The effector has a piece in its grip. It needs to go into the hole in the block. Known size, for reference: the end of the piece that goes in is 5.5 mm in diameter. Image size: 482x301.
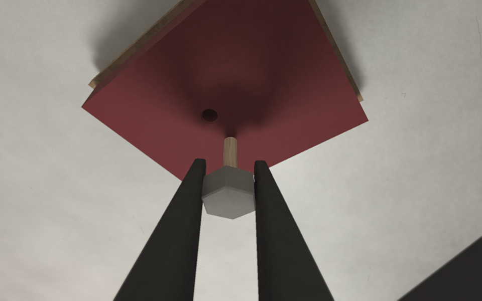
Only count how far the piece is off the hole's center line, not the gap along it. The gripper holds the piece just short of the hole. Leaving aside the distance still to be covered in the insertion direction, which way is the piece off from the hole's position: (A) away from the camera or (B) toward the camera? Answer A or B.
A

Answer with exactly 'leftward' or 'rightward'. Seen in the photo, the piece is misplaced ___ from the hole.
rightward

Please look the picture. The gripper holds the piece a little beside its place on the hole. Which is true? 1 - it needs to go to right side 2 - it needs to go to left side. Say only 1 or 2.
2

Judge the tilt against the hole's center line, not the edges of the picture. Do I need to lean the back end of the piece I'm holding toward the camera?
Yes.
